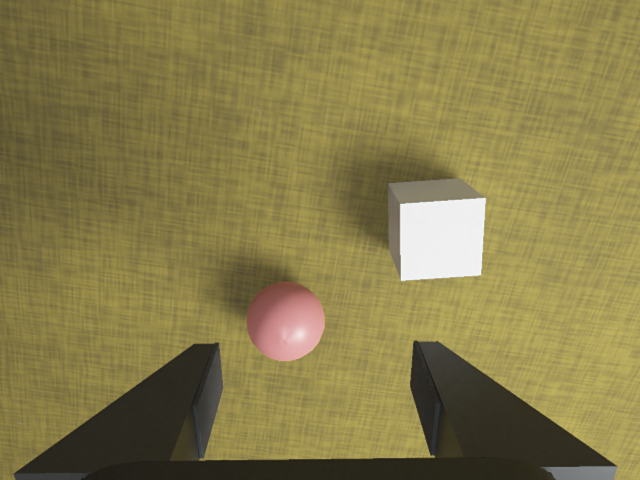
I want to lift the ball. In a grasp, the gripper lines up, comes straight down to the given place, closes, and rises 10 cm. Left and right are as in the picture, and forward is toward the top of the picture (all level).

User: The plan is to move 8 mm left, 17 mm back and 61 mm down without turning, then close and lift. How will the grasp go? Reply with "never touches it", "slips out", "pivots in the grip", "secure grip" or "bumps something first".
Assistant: secure grip

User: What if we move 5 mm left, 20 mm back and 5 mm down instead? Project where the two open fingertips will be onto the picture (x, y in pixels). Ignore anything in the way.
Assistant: (213, 407) and (389, 405)

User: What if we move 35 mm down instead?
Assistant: (239, 307) and (392, 306)
